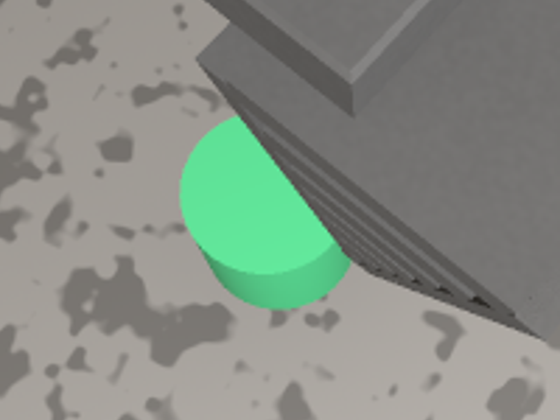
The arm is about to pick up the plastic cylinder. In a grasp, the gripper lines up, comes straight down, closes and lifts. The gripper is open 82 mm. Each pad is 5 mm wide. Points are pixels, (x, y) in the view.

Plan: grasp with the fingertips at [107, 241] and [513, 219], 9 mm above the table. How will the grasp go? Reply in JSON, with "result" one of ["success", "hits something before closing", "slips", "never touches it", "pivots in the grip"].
{"result": "success"}
